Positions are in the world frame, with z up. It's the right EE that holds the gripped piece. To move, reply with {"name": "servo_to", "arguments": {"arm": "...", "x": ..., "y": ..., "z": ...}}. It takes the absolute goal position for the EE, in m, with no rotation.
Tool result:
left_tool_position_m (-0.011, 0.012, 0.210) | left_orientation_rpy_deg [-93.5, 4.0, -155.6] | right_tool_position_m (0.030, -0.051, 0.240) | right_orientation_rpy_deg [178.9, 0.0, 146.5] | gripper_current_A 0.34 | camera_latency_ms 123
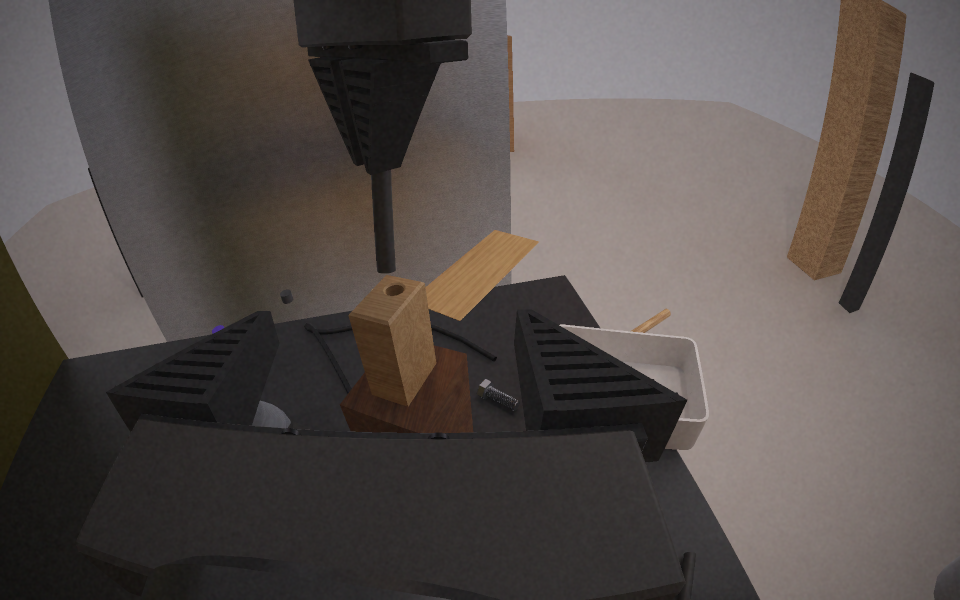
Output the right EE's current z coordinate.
0.240 m
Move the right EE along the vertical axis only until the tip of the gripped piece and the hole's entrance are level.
{"name": "servo_to", "arguments": {"arm": "right", "x": 0.030, "y": -0.051, "z": 0.228}}
